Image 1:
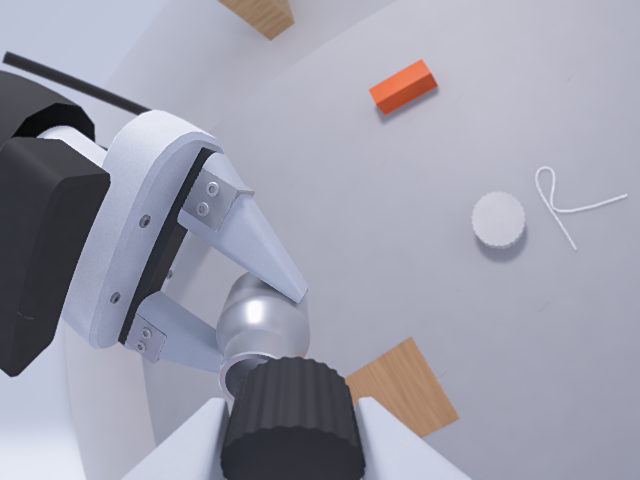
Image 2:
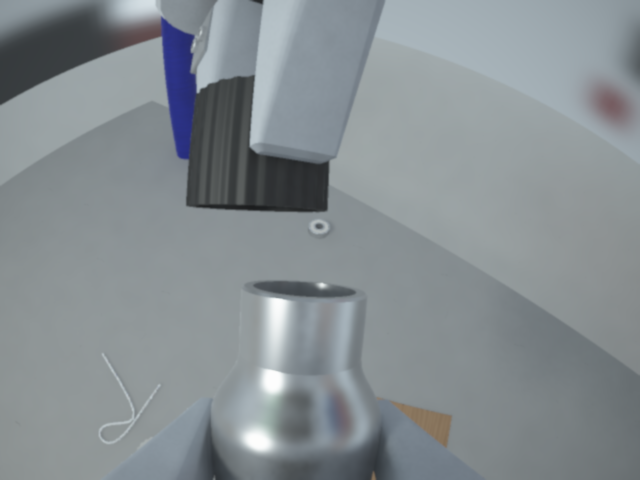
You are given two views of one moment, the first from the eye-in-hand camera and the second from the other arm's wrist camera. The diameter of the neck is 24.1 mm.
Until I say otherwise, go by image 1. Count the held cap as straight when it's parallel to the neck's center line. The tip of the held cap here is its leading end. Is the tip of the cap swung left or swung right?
It's swung right.
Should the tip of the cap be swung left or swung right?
It should be swung left.
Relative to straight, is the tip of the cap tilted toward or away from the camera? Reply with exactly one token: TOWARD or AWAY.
AWAY
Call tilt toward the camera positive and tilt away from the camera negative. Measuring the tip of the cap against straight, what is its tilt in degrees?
-3°
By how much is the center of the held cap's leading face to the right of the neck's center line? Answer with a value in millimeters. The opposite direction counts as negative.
+10.5
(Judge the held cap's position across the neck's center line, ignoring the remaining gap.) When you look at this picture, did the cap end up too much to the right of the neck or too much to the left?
right
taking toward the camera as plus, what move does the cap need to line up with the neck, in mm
-7.3 mm
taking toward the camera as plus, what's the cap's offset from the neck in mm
+7.3 mm
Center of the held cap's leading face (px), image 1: (293, 403)
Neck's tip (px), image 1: (256, 383)
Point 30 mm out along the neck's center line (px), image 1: (247, 462)
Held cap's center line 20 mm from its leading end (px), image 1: (292, 462)
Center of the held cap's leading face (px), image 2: (256, 208)
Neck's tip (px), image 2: (304, 288)
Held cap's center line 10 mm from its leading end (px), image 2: (259, 161)
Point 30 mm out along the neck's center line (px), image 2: (316, 134)
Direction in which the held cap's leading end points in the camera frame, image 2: [-0.04, 1.00, 0.06]
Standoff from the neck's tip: 15.1 mm
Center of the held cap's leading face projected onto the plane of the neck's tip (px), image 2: (251, 280)
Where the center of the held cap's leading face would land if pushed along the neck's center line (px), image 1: (293, 368)
